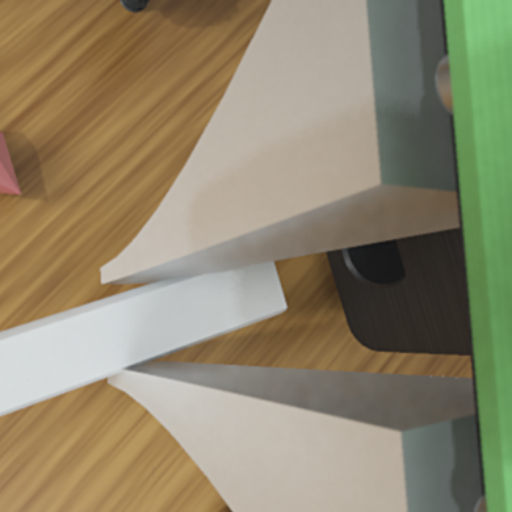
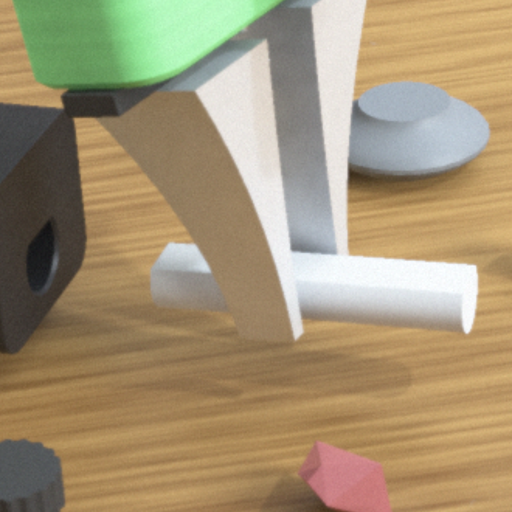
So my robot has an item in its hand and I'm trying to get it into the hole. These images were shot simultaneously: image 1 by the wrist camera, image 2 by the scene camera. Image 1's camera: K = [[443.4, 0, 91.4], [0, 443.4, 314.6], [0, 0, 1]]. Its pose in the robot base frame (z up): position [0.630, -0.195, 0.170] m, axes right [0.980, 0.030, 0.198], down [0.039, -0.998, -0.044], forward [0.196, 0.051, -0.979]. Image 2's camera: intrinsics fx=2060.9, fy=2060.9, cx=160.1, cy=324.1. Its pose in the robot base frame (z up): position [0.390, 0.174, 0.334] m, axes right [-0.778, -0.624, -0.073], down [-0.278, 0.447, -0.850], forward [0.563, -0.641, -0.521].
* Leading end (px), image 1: (266, 282)
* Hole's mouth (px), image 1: (374, 249)
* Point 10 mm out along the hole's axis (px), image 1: (344, 259)
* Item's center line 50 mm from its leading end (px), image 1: (92, 342)
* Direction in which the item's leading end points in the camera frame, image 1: [0.92, -0.30, 0.23]
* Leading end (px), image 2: (161, 272)
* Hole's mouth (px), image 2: (43, 254)
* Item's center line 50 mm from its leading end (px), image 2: (347, 287)
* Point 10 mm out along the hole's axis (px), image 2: (77, 258)
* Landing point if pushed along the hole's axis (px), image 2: (42, 259)
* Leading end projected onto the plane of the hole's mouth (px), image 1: (370, 248)
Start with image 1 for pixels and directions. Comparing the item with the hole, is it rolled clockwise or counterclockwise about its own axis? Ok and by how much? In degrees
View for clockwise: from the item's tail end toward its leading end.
Clockwise, 2 degrees
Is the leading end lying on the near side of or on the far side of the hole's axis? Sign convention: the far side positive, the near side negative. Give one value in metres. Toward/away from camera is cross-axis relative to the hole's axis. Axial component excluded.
0.001
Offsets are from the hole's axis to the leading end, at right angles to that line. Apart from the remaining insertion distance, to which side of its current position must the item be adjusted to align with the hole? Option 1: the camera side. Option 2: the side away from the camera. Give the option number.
1
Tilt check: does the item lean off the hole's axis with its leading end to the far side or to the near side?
Far side
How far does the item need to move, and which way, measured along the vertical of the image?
1 mm toward the bottom
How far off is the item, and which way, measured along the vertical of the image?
1 mm toward the top
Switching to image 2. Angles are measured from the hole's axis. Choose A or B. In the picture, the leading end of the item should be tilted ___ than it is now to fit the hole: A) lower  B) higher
B
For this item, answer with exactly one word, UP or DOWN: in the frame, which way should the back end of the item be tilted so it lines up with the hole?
DOWN
